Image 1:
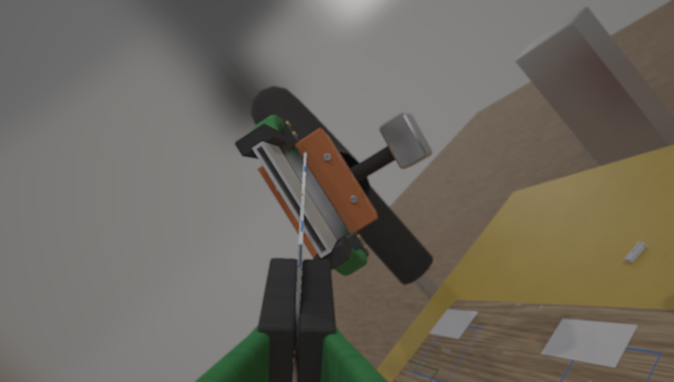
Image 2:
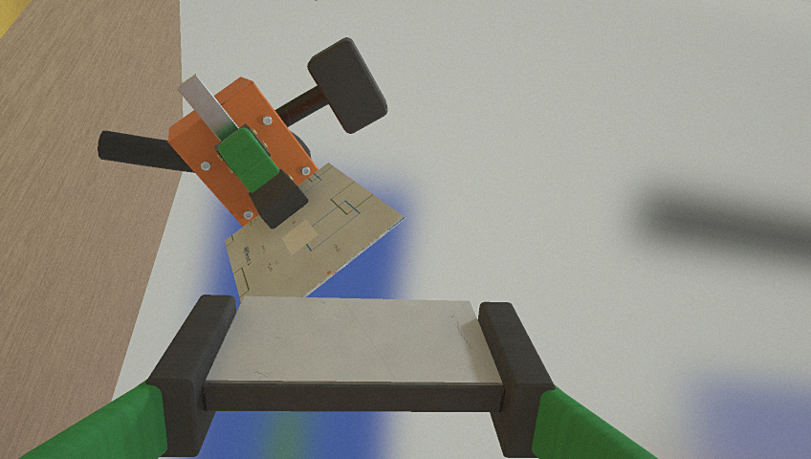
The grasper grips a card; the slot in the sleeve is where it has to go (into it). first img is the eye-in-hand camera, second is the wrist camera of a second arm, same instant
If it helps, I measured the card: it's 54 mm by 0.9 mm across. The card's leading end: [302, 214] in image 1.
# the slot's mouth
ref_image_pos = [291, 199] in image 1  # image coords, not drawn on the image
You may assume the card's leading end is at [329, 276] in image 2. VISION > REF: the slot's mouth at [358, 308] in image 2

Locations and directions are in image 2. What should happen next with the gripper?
Tilt the card's back end 18° right and 4° toward the camera, pivoting on its tip. Turn it 36° counterclockwise, as seen from its back end. Move the card 8 mm right and 3 mm away from the camera. Then guide it straight in.
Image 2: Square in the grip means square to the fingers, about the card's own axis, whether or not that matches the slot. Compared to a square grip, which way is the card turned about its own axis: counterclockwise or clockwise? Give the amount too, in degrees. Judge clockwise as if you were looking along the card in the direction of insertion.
0°
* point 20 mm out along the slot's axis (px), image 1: [283, 202]
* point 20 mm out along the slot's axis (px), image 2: [359, 275]
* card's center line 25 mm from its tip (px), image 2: [310, 248]
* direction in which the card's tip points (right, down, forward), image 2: [0.38, 0.29, -0.88]
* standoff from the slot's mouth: 13 mm
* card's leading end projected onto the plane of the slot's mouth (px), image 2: [326, 297]
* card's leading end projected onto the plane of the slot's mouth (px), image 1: [306, 211]
